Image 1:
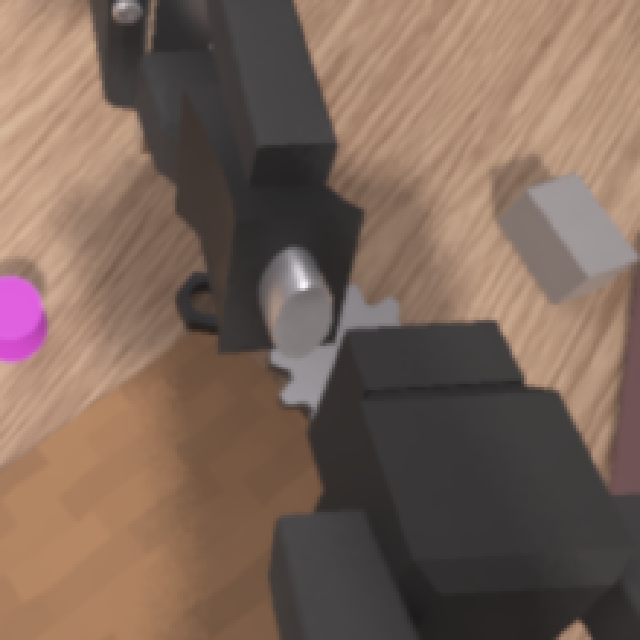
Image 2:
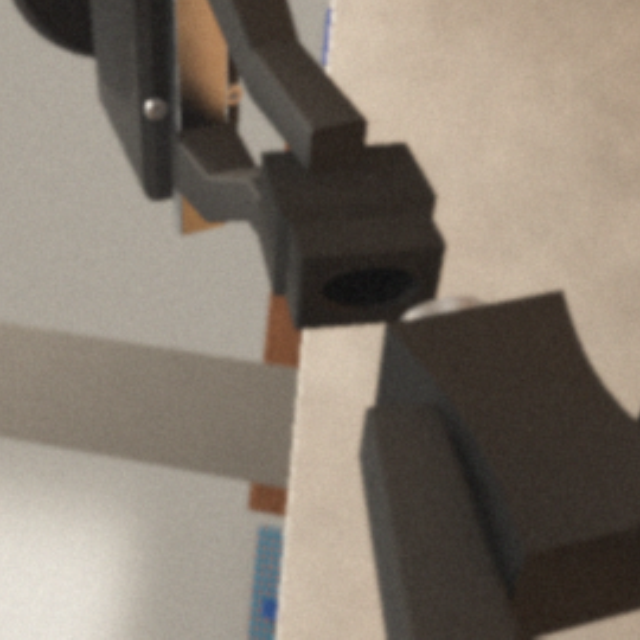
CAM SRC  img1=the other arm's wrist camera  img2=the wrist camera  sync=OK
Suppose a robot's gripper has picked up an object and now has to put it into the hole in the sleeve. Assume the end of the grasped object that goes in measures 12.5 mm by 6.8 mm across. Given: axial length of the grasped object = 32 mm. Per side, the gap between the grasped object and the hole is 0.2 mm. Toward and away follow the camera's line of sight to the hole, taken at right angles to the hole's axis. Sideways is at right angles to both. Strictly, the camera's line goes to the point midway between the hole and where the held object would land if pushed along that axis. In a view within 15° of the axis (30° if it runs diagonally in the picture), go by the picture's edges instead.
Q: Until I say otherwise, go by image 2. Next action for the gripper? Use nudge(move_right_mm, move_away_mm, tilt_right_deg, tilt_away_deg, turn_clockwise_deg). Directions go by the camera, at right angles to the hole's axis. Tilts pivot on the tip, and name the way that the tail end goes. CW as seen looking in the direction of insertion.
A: nudge(-7.1, 2.9, -8, -2, 0)

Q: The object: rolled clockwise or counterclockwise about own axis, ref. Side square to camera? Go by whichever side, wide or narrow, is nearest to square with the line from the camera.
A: clockwise
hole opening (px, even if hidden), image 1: [394, 378]
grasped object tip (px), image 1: [302, 323]
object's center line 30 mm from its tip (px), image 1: [234, 156]
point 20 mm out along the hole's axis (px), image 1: [336, 224]
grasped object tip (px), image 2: [441, 317]
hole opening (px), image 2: [369, 290]
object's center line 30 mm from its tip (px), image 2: [607, 554]
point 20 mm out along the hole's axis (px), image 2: [419, 416]
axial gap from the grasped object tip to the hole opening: 10.5 mm
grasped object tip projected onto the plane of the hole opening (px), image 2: [413, 257]
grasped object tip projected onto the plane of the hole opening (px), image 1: [329, 408]
